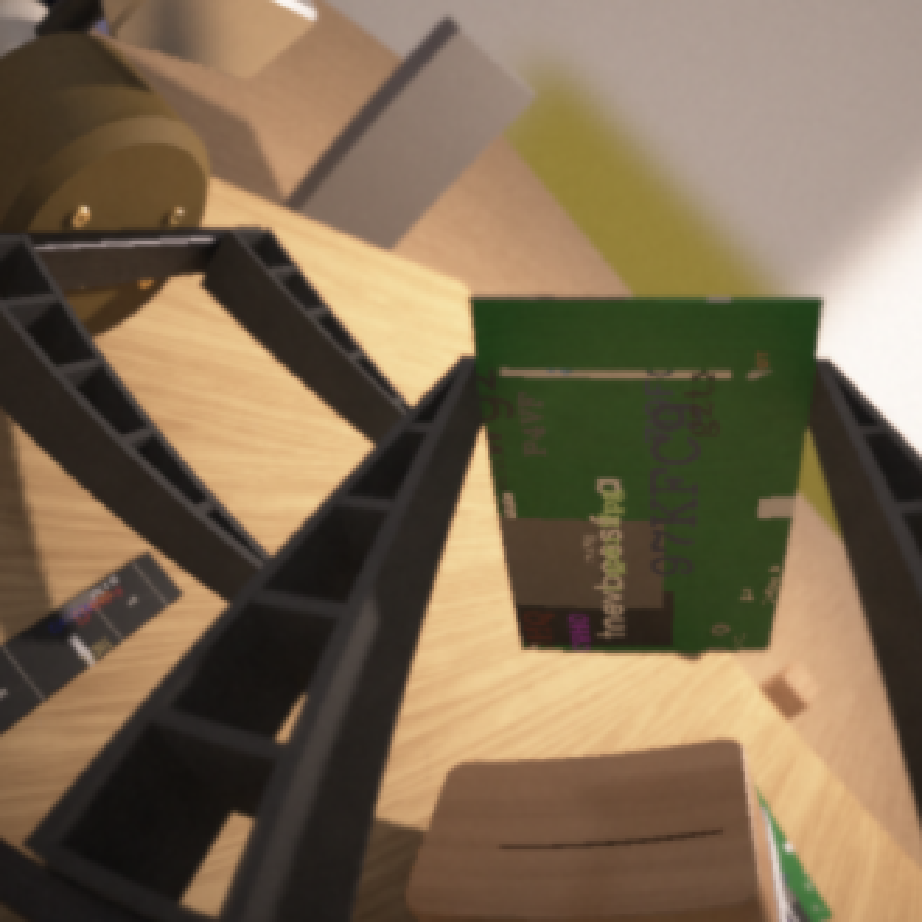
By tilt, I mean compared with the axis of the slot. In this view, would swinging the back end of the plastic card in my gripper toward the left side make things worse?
No

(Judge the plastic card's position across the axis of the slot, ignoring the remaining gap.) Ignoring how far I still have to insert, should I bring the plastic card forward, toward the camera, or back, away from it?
I should bring it forward.

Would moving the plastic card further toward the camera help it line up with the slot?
Yes

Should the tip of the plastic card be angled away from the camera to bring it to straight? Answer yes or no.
no

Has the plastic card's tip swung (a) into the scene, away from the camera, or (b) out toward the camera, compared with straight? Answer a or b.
a

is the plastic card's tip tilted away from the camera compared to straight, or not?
yes

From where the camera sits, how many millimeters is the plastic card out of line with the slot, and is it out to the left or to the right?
24 mm, to the right
